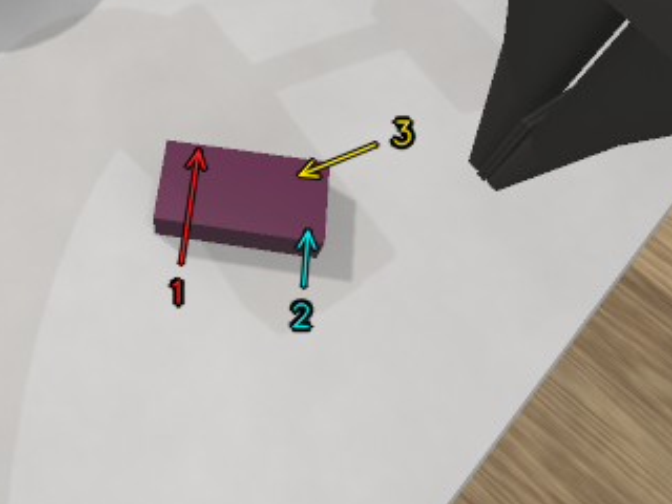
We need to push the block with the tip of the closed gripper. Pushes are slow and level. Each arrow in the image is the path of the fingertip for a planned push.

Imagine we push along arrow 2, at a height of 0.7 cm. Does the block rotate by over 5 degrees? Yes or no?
Yes
